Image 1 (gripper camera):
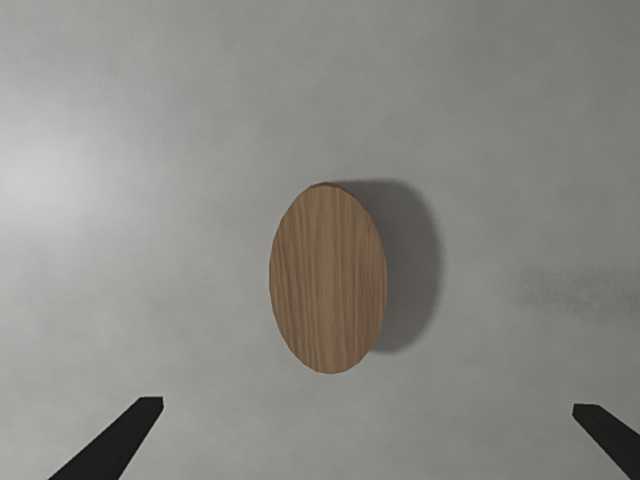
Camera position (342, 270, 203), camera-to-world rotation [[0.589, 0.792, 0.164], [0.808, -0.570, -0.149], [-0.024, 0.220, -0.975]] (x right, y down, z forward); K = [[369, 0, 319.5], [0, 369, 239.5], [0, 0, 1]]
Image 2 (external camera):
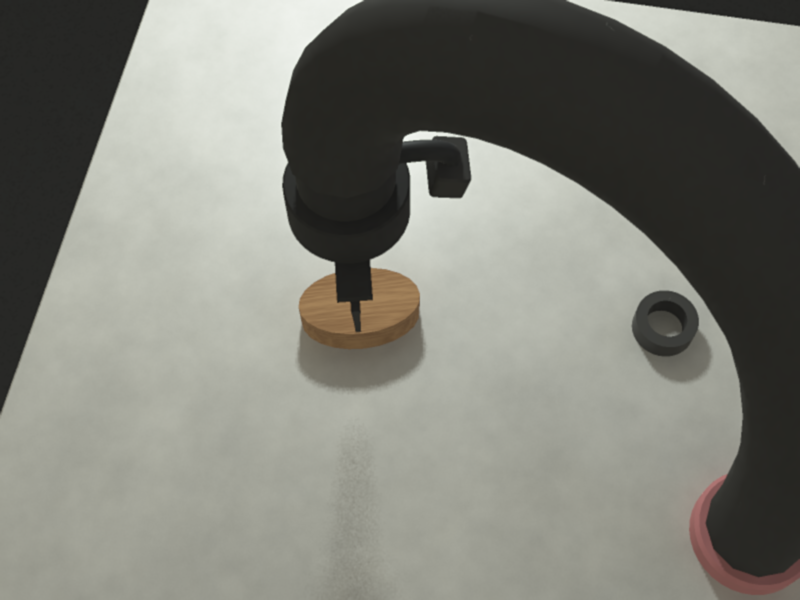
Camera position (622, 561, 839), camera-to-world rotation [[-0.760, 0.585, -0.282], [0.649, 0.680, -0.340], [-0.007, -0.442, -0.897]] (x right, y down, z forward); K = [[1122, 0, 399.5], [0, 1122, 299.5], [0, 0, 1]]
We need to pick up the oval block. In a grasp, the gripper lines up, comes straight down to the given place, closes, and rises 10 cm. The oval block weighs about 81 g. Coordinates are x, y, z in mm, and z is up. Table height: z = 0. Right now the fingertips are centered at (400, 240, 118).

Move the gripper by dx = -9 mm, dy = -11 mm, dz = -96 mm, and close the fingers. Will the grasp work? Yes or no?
Yes
